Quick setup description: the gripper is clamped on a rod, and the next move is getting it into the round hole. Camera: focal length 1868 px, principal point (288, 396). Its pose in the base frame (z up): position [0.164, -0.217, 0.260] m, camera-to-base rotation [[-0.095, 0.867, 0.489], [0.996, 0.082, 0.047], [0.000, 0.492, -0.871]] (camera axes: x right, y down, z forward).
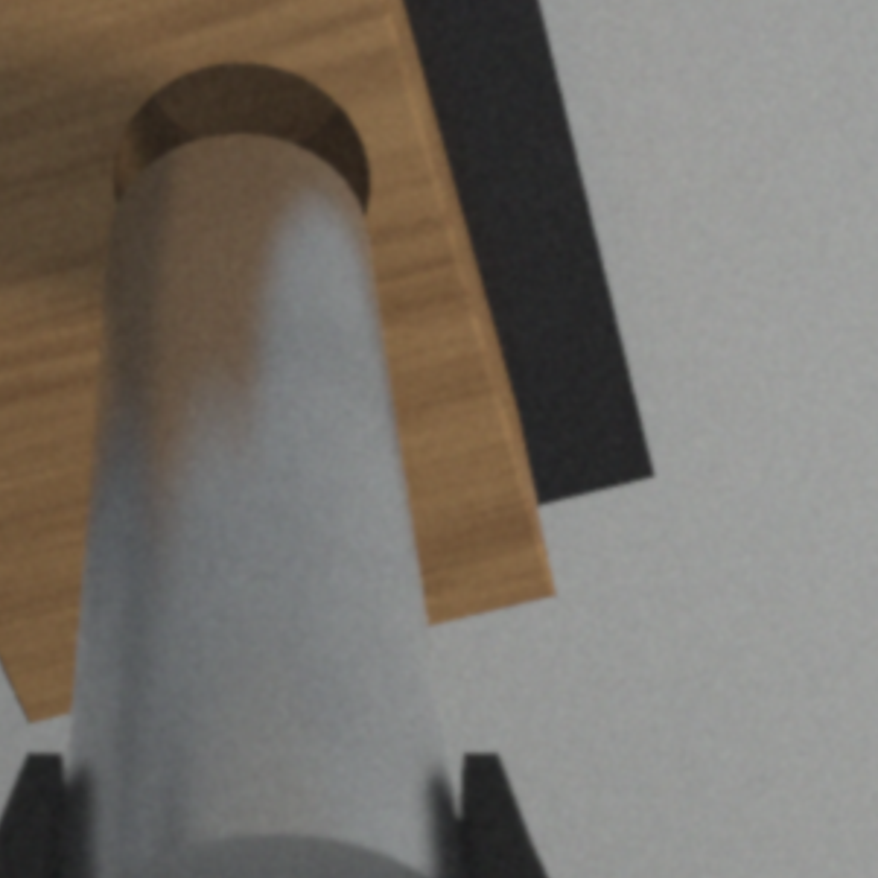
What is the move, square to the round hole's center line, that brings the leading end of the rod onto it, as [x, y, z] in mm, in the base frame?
[-4.1, -0.2, 0.0]

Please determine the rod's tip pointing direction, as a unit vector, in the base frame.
[-0.08, -0.05, -1.00]

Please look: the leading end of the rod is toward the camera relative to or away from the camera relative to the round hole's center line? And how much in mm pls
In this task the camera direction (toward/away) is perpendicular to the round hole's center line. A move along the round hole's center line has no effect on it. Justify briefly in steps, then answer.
Tip at (238, 252), round hole at (241, 185)
Gap along the axis ≈ 9.7 mm
Pushed straight in, it lands at (240, 217)
Its miss has a component of 32.0 px away from the camera
Scale that way ≈ 7.75 px/mm
Offset = 32.0 / 7.75 = 4.1 mm
Answer: Away, 4.1 mm

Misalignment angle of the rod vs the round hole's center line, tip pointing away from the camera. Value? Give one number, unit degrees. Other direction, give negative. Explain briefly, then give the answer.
If it were straight, the rod would be seen about 25° from end-on
It's seen about 30° from end-on
Its back end leans 30 - 25 = 5° away from the camera, so its tip points toward the camera
Answer: -5

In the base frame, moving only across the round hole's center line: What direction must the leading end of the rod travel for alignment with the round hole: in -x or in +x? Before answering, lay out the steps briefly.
Move right ≈ 0.0 mm, along [-0.03, 1.00, 0.00]
Move away from the camera ≈ -4.1 mm, along [1.00, 0.03, 0.00]
x: 0.0 × -0.03 + -4.1 × 1.0 = -4.1 mm
Answer: -x
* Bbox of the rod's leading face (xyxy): [107, 134, 367, 360]
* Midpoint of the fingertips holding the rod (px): (263, 827)
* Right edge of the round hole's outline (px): (370, 193)
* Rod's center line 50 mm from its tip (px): (248, 522)
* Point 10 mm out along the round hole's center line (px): (240, 220)
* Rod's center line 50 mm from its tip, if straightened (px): (225, 483)
